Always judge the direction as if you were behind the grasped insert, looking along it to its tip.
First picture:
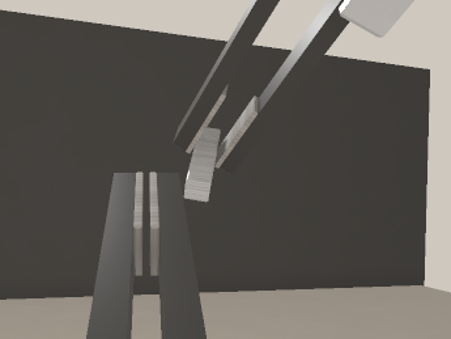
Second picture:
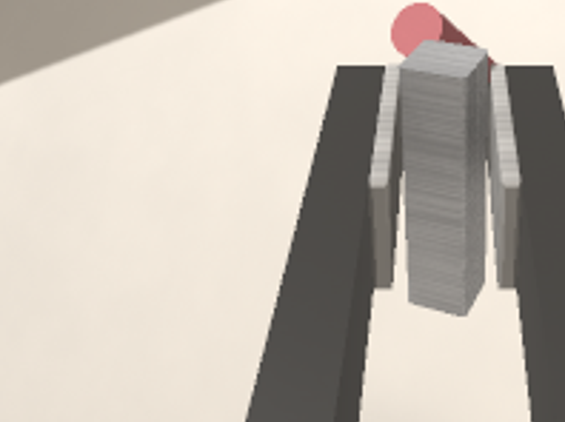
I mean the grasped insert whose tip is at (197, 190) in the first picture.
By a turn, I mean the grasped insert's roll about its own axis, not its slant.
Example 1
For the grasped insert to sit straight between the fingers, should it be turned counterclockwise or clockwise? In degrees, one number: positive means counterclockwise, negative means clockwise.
22
